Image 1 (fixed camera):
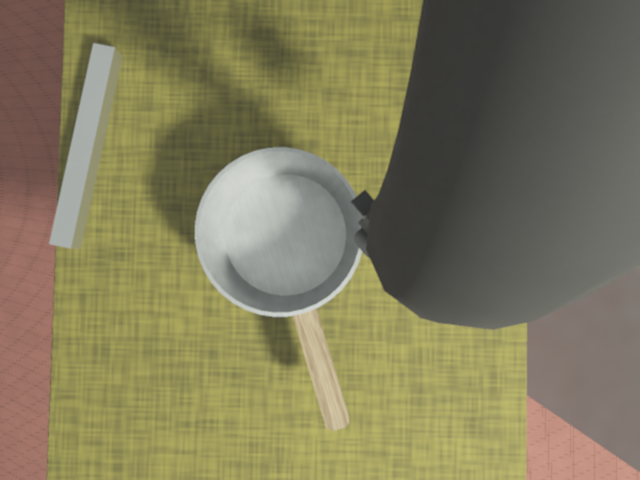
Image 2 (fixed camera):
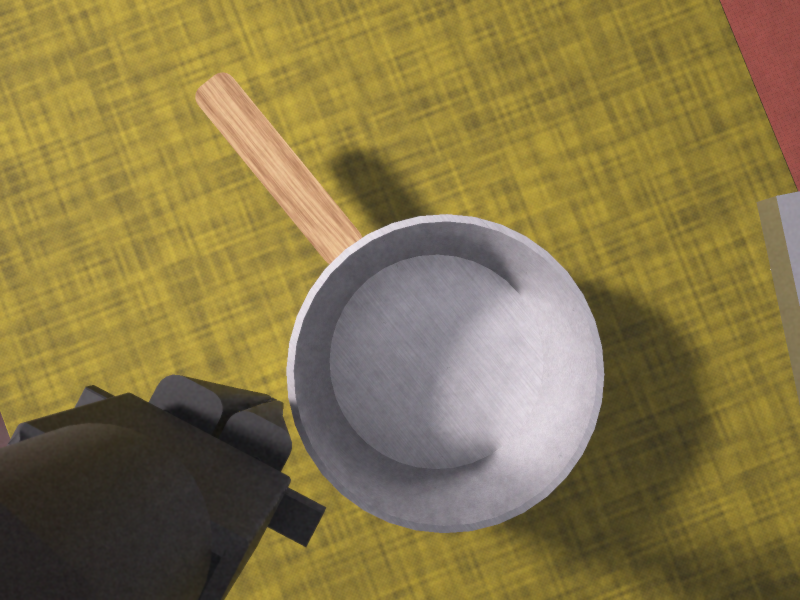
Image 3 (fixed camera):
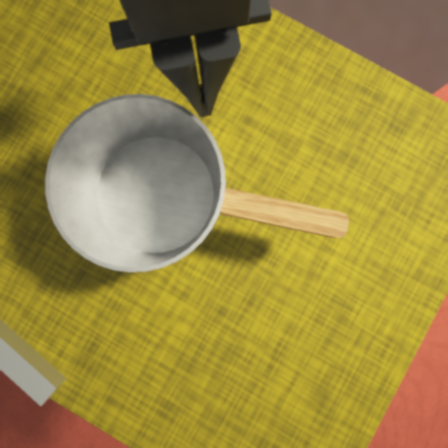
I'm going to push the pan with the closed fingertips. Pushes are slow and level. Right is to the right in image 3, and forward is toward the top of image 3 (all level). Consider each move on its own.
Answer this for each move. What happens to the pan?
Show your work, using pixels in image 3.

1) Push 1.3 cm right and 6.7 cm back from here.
Center of mass: (155, 191)
Path: (204, 108) to (217, 177)
Looking along the push, its line passes 6.5 cm left of the center of mass.
Pushing on the left turns it clockwise.
Answer: It slides, and turns clockwise by about 25° (seen from above).

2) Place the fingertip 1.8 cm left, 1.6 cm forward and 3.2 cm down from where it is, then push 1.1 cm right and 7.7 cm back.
Center of mass: (155, 191)
Path: (189, 108) to (199, 178)
Looking along the push, its line passes 4.5 cm left of the center of mass.
Pushing on the left turns it clockwise.
Answer: It slides, and turns clockwise by about 30° (seen from above).
